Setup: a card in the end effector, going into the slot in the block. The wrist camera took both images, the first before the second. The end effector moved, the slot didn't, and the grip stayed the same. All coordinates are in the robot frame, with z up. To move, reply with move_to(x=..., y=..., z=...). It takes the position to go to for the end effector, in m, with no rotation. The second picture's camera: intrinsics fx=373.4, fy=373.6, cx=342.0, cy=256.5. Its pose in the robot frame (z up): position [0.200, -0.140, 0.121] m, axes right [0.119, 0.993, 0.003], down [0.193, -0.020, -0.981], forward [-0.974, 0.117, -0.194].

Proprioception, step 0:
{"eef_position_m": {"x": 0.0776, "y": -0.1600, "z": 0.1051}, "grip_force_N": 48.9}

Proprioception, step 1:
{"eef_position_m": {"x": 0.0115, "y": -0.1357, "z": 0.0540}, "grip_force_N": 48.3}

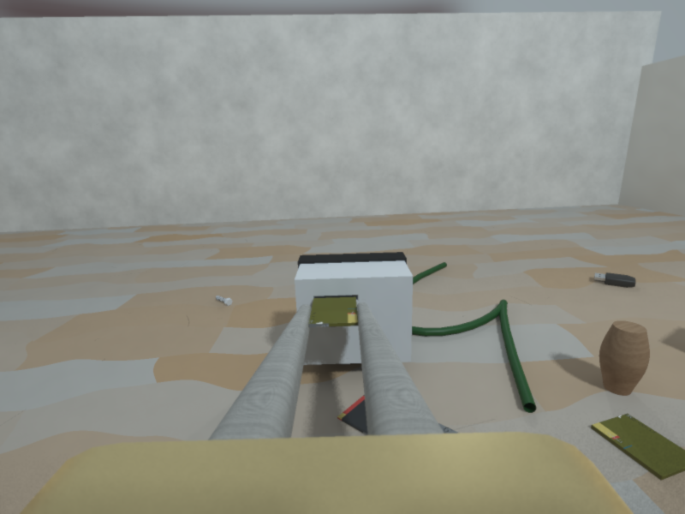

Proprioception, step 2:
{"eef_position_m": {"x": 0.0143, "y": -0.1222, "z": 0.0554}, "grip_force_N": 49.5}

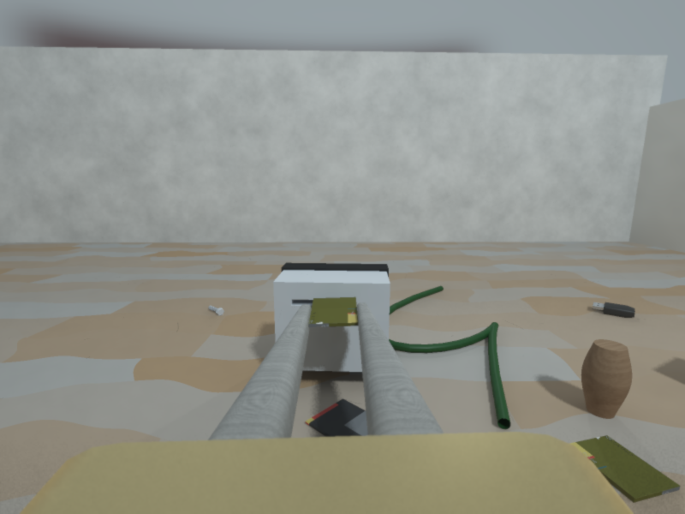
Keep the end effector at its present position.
move_to(x=0.0143, y=-0.1222, z=0.0554)
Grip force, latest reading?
49.5 N
